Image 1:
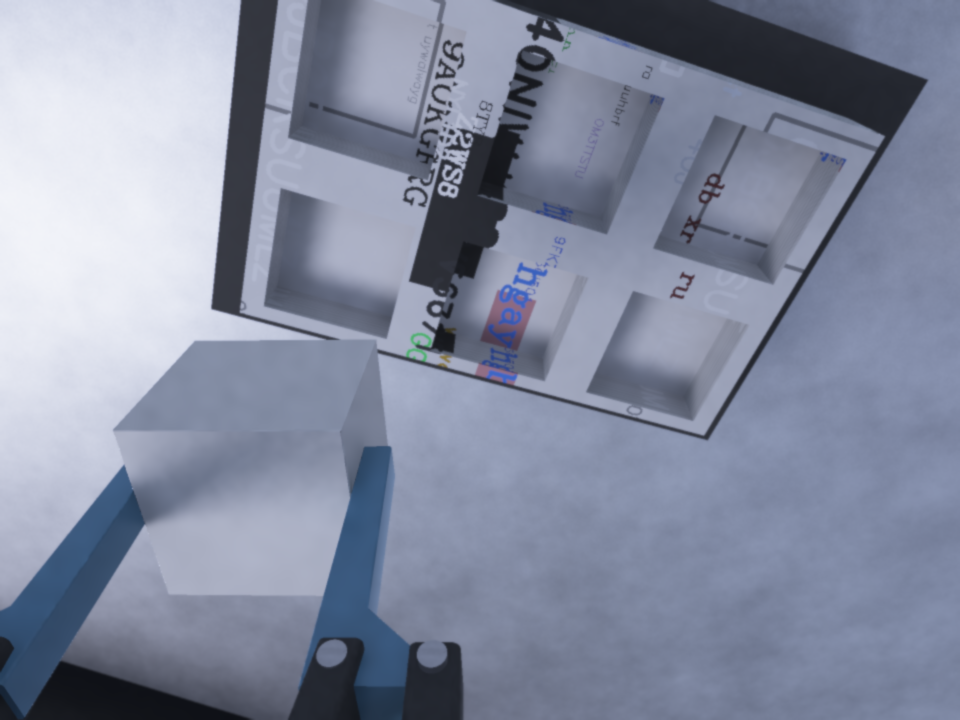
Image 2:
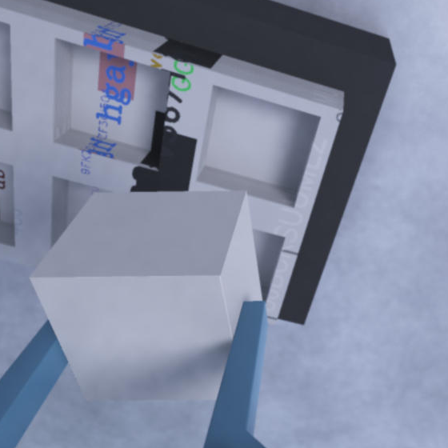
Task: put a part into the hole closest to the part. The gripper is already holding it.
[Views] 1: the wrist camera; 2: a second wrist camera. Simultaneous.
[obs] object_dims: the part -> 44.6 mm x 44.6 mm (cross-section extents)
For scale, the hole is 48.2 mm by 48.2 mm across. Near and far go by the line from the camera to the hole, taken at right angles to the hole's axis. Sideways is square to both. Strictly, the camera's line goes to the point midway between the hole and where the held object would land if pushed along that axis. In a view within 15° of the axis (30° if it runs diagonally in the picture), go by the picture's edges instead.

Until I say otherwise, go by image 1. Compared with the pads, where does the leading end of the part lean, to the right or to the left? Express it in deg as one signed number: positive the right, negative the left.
0

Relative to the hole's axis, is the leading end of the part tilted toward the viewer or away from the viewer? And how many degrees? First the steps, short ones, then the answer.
If it were straight, the part would be seen about 40° from end-on
It's seen about 37° from end-on
Its back end leans 40 - 37 = 3° toward the viewer, so its leading end points away from the viewer
Answer: 3 degrees away

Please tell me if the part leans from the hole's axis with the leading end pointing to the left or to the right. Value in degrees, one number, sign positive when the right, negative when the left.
2

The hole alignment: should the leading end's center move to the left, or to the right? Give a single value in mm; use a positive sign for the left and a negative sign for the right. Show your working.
Leading end at (299, 416), hole at (336, 268)
Gap along the axis ≈ 87.6 mm
Pushed straight in, it lands at (360, 275)
Its miss has a component of 24.3 px to the right
Scale that way ≈ 2.77 px/mm
Offset = 24.3 / 2.77 = 8.8 mm
Answer: 8.8

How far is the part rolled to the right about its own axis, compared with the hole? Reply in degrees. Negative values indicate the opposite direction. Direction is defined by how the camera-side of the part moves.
-18

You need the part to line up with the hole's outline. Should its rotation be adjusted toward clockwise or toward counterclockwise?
It should be adjusted toward clockwise.

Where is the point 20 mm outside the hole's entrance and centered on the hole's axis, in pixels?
(324, 292)

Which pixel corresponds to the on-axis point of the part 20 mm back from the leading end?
(275, 464)

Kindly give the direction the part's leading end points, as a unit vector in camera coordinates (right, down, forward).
[0.03, -0.47, 0.88]

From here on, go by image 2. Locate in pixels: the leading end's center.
(184, 252)

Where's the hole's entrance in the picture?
(256, 150)

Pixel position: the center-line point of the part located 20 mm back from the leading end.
(166, 295)

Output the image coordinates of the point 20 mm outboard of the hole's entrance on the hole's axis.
(248, 168)

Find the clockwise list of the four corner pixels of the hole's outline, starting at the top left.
(212, 84), (321, 116), (294, 208), (195, 181)

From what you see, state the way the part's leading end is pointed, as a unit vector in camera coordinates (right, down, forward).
[0.01, -0.57, 0.82]

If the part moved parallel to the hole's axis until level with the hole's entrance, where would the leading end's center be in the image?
(236, 144)

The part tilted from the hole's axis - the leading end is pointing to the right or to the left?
left
